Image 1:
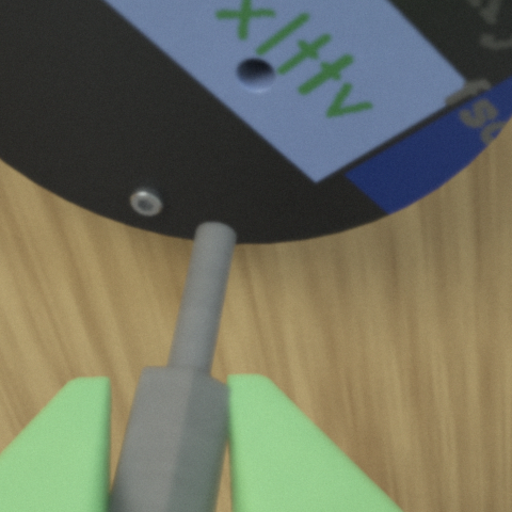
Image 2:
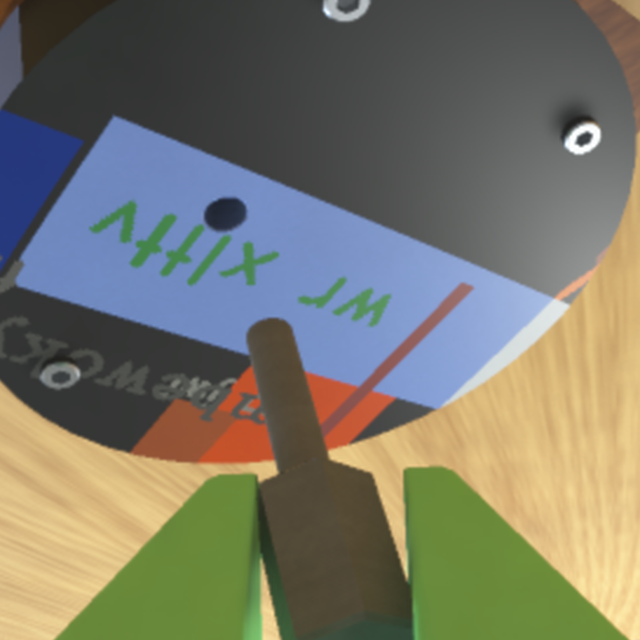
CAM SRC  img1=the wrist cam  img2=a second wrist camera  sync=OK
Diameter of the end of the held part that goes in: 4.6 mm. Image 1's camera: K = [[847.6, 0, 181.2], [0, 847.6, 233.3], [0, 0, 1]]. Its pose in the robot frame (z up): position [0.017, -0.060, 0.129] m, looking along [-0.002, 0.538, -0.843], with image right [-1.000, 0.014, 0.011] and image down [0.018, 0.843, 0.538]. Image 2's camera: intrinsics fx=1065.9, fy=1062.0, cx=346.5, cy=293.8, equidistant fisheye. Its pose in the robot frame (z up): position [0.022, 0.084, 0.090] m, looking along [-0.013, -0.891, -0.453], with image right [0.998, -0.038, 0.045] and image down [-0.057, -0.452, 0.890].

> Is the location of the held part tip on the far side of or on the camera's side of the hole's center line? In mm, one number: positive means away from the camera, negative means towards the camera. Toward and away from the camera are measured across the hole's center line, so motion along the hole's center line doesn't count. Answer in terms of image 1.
5.3
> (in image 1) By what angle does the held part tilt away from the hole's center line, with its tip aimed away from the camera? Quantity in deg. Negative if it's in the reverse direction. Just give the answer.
-5
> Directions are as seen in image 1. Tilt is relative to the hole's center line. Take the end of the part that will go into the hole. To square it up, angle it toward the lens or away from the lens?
Away from the lens
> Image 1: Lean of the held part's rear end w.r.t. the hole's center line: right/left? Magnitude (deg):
Right, 3 degrees
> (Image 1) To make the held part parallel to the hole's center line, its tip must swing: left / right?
Right
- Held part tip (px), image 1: (216, 235)
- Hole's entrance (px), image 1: (255, 75)
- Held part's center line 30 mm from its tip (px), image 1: (164, 486)
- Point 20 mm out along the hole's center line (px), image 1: (225, 181)
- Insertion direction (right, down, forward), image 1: [0.23, -0.72, 0.65]
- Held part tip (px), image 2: (269, 335)
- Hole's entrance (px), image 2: (225, 214)
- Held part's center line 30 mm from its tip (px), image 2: (339, 598)
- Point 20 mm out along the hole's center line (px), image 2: (264, 344)
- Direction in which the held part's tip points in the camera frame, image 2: [-0.23, -0.65, 0.73]
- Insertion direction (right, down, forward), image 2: [-0.27, -0.71, 0.65]
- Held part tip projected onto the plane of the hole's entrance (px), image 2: (222, 179)
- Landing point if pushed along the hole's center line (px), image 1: (251, 107)
